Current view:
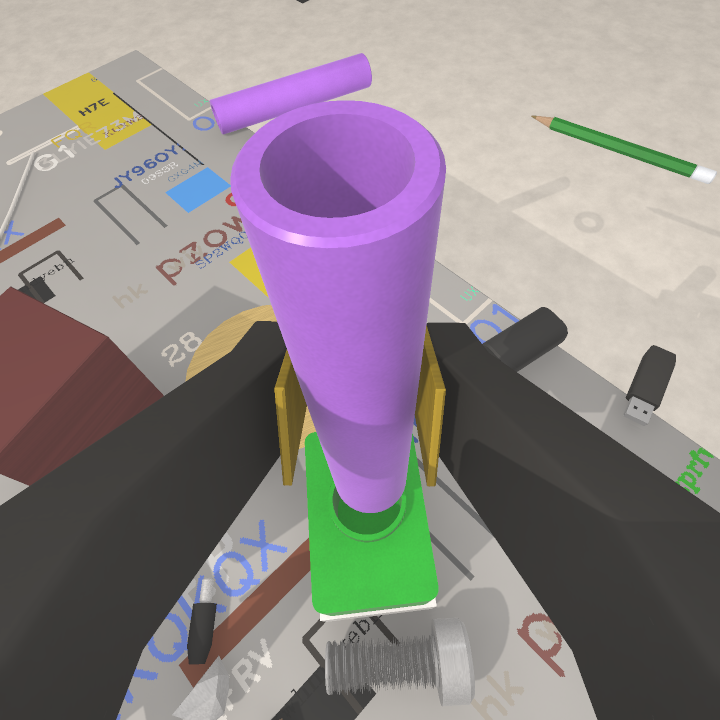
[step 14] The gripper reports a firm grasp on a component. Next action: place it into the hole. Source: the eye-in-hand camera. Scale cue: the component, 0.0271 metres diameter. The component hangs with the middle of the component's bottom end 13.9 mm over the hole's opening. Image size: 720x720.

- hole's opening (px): [367, 498]
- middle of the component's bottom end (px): [370, 476]
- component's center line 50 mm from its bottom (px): [365, 427]
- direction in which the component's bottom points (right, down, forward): [0.04, 0.50, 0.87]
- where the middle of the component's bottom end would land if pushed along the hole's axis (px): [371, 485]
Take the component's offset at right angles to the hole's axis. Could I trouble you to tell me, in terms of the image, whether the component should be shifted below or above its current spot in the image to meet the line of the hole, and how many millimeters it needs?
Below, 5 mm
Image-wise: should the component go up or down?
Down
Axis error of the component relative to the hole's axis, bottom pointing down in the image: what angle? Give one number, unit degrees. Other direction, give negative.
0
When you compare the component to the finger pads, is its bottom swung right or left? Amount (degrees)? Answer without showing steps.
right, 3°
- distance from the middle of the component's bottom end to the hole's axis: 0.5 cm
